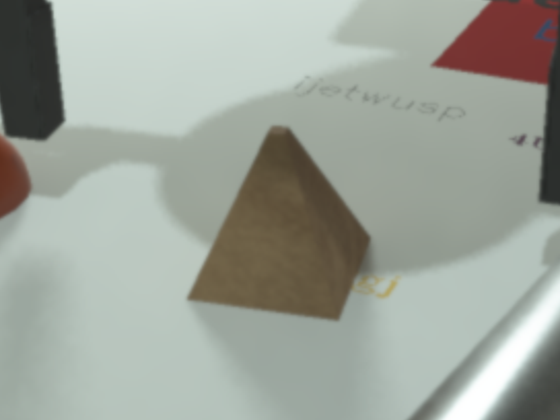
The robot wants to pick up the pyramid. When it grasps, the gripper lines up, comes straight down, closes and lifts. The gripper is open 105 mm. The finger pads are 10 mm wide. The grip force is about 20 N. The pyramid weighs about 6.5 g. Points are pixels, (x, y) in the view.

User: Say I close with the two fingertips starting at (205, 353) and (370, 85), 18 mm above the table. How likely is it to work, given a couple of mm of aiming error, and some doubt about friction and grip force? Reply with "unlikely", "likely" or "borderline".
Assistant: likely
